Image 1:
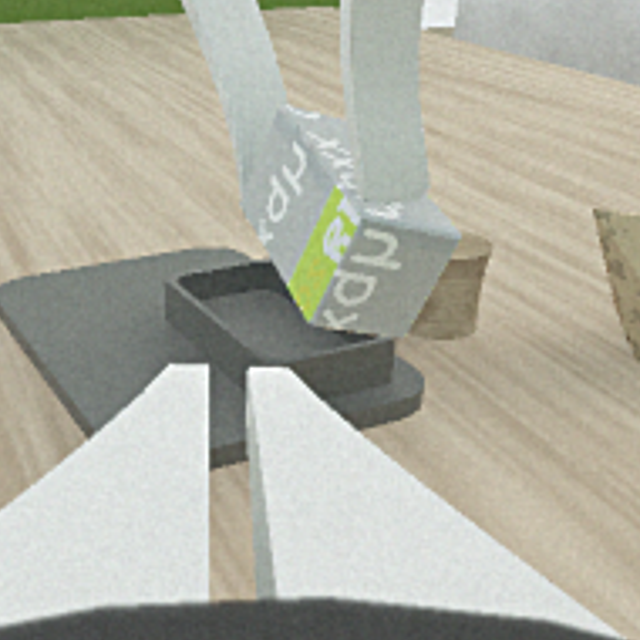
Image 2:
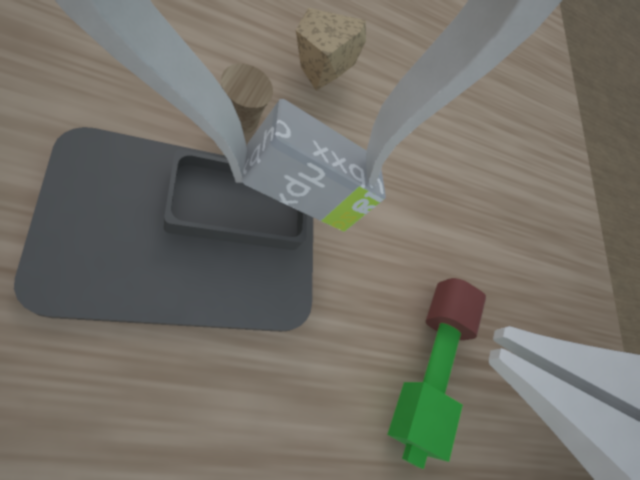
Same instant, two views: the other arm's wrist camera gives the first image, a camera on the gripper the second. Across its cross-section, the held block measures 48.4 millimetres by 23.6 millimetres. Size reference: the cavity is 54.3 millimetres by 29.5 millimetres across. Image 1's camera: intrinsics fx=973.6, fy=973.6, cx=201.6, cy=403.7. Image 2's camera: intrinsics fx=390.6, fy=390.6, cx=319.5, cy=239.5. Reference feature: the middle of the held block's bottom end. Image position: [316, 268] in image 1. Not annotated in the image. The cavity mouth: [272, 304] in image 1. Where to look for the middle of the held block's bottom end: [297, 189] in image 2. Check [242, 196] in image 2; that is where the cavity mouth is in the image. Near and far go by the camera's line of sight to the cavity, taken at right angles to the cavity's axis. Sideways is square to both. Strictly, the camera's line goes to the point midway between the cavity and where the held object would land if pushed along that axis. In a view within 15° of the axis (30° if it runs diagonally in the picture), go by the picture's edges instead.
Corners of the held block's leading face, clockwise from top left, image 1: [239, 204], [322, 221], [403, 339], [309, 325]
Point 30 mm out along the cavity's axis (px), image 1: [275, 181]
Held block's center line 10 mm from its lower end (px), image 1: [335, 228]
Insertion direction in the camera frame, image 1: [0.01, 0.88, 0.48]
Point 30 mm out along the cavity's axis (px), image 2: [259, 161]
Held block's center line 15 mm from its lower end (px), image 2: [319, 166]
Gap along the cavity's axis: 16 mm
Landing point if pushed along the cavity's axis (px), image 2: [285, 204]
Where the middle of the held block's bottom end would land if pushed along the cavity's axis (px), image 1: [313, 334]
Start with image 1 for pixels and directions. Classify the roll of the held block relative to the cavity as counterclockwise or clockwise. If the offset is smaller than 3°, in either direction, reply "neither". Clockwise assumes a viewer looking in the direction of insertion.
Clockwise
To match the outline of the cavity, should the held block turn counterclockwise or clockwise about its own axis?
Counterclockwise
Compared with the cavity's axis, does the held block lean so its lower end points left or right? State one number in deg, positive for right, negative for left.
-20.9
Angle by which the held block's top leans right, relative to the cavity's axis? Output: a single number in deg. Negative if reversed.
20.9
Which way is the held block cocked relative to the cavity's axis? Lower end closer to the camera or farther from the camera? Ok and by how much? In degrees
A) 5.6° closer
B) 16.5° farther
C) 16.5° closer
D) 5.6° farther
D
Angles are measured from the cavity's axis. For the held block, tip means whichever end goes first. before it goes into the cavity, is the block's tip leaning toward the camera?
no
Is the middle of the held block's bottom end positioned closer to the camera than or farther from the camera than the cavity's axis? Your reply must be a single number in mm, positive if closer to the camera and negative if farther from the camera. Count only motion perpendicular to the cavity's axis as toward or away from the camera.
16
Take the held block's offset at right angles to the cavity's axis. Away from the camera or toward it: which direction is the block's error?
Toward the camera.
